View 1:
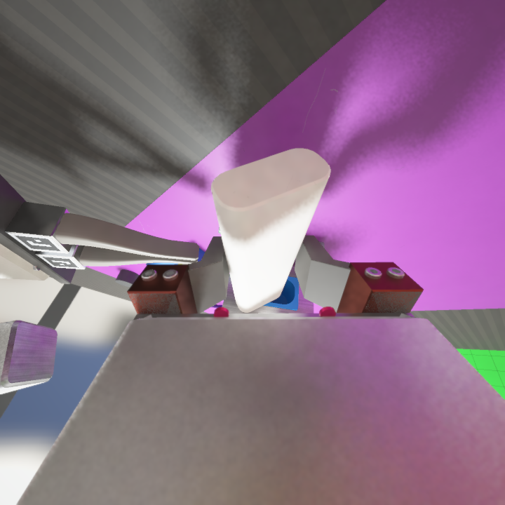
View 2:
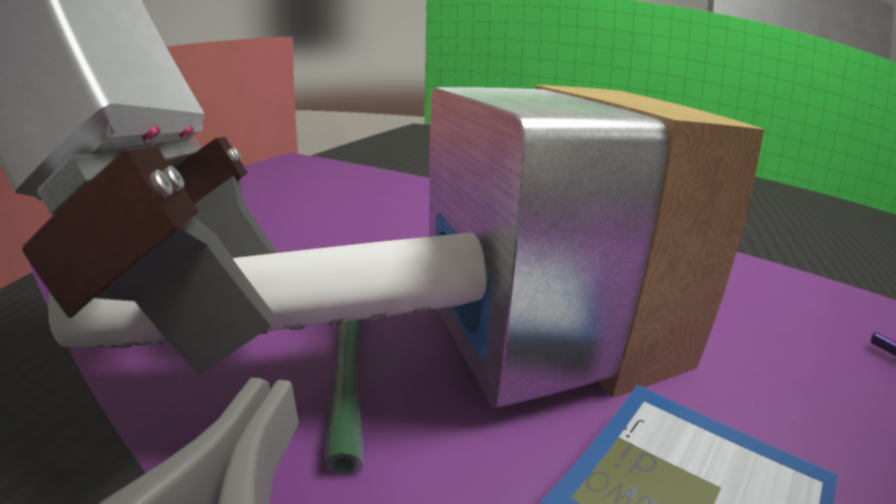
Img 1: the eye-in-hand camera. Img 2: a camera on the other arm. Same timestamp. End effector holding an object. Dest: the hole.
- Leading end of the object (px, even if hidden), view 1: (258, 295)
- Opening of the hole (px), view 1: (269, 289)
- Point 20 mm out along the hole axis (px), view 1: (271, 280)
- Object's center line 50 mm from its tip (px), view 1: (261, 270)
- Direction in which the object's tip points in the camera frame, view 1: [0.03, 0.50, 0.87]
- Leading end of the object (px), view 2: (463, 272)
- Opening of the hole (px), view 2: (456, 279)
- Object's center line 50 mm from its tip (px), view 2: (301, 292)
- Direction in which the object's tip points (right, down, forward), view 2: [0.95, -0.11, 0.28]
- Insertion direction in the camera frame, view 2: [0.95, -0.11, 0.28]
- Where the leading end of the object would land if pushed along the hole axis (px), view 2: (465, 272)
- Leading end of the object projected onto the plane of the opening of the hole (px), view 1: (258, 295)
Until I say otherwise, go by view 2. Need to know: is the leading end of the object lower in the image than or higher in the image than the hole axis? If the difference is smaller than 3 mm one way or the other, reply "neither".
neither
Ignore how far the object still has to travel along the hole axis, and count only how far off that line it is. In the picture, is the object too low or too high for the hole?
It's too high in the picture.
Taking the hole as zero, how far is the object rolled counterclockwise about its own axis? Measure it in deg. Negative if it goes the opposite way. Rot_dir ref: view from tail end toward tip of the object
36
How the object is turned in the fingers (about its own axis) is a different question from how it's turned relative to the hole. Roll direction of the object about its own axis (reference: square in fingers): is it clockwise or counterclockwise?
Counterclockwise
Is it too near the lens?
Yes
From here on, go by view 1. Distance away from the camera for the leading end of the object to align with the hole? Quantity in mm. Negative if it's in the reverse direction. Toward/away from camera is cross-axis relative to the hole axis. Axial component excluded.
7.9
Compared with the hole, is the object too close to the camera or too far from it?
Too close
